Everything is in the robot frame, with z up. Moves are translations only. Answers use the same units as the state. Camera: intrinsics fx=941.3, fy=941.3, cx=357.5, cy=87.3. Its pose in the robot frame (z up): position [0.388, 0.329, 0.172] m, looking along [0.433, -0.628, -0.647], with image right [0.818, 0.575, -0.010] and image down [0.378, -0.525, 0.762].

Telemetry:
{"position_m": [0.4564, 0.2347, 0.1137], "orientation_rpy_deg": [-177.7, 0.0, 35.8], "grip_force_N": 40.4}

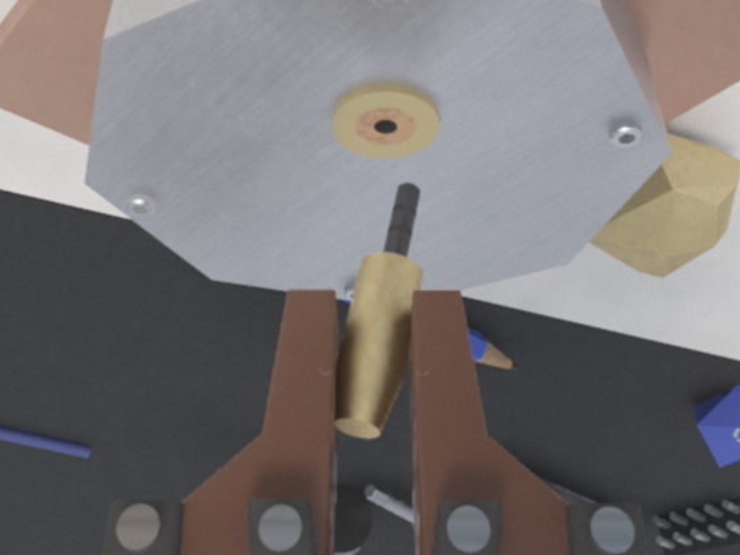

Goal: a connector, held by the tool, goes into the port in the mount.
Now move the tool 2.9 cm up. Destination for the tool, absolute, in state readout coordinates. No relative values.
[0.4564, 0.2347, 0.1427]
